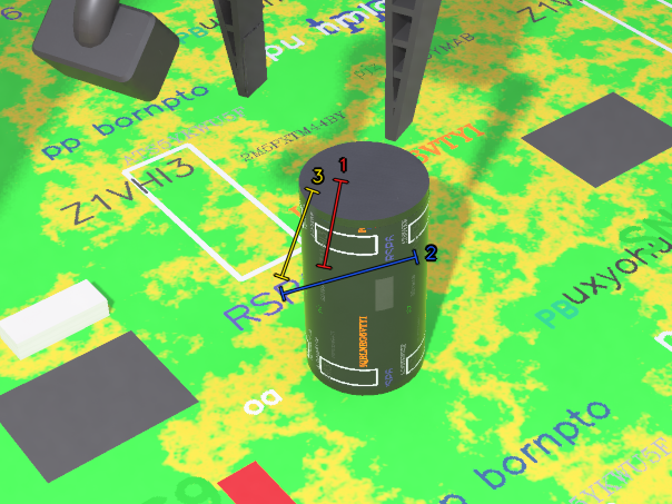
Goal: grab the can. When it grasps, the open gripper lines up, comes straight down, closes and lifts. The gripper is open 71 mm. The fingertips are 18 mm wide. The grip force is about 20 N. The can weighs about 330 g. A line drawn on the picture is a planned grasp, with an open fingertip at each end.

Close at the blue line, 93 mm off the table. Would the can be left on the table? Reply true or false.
true
